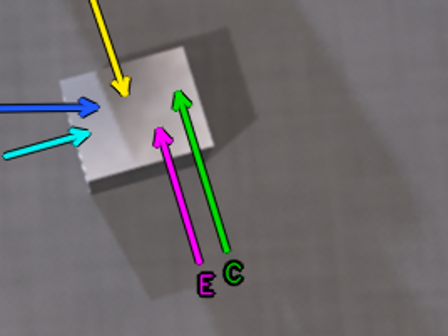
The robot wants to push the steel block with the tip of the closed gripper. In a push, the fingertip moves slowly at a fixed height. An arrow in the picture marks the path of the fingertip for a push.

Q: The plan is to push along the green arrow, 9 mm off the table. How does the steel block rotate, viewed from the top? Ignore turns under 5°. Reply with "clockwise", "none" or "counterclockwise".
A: counterclockwise
